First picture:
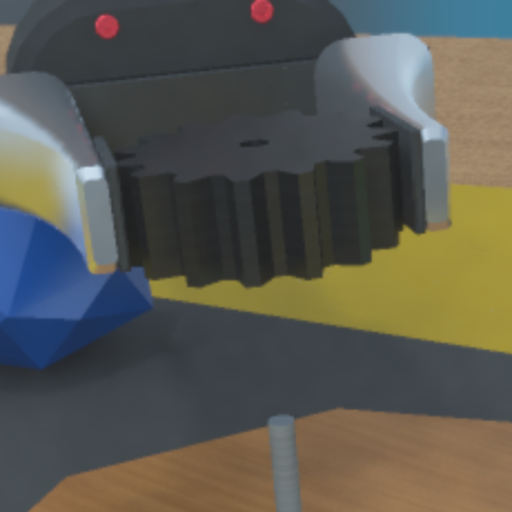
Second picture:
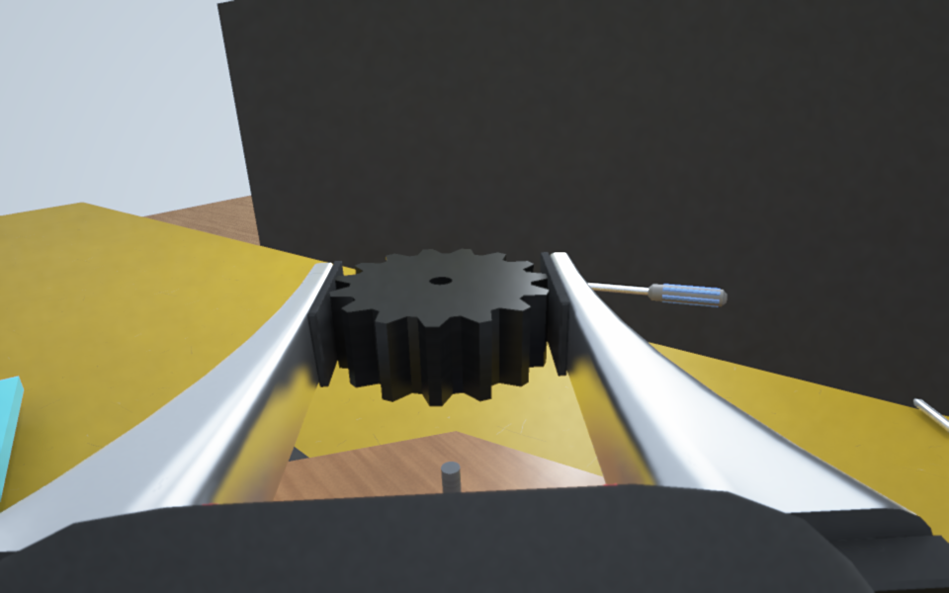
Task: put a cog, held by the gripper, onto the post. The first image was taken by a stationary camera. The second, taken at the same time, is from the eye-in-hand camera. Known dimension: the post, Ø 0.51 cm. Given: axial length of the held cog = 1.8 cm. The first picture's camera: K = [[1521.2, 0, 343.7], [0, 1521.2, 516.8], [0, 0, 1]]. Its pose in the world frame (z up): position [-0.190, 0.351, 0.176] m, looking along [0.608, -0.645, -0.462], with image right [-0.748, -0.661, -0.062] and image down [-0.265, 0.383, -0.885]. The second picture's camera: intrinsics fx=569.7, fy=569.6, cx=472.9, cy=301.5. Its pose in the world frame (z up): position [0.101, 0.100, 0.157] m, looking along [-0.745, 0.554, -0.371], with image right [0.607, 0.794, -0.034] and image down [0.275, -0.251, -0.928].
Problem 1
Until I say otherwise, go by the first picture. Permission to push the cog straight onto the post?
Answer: Yes. It's lined up and straight, so guide it straight on.
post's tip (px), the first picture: (281, 420)
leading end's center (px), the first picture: (265, 242)
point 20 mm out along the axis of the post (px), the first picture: (272, 320)
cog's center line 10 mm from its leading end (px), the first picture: (259, 187)
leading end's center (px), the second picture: (443, 349)
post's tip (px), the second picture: (450, 467)
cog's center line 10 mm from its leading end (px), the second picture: (442, 311)
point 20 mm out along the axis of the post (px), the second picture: (446, 401)
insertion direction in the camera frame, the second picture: [0.03, 0.93, 0.37]
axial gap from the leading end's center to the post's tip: 34.6 mm
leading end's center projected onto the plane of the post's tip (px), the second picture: (450, 467)
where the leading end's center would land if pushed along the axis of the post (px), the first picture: (280, 420)
